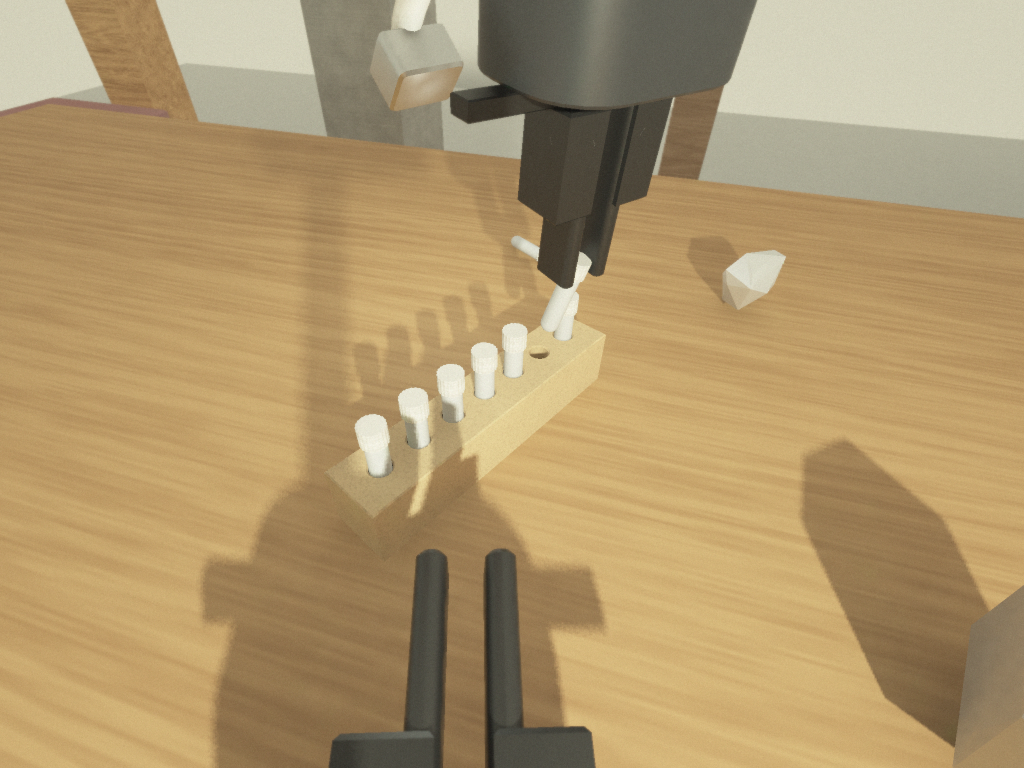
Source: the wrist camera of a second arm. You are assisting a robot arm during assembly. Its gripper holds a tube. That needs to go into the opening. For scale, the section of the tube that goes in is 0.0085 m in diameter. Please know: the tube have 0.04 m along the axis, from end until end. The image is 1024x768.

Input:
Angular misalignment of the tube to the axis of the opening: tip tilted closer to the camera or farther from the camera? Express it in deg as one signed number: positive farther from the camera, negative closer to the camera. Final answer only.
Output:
3
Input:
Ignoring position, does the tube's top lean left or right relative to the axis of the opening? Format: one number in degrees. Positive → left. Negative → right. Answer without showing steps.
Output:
-15
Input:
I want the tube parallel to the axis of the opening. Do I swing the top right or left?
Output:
left
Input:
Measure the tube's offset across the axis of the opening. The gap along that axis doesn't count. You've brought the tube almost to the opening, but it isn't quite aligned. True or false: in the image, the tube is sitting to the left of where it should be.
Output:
False
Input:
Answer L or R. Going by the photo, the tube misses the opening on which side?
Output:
R
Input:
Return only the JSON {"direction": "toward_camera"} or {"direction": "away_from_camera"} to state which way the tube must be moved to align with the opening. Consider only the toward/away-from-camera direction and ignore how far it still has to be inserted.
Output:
{"direction": "toward_camera"}
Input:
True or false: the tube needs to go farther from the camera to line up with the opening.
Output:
False
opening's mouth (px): (539, 351)
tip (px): (546, 329)
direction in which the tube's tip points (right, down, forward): [-0.27, 0.65, 0.71]
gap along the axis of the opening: 10.1 mm
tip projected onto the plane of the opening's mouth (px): (545, 346)
